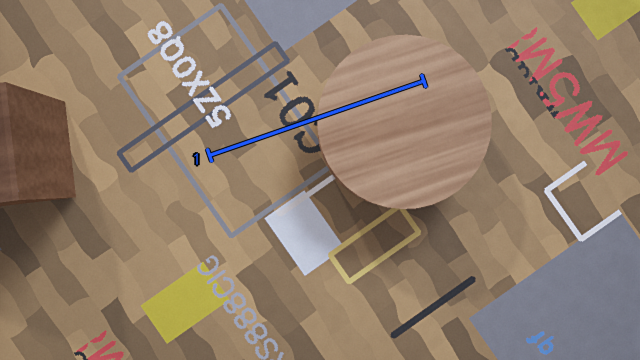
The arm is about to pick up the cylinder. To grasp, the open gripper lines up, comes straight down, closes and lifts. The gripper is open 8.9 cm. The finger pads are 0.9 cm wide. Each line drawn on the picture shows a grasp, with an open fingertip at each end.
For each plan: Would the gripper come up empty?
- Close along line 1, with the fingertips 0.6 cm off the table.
Yes.
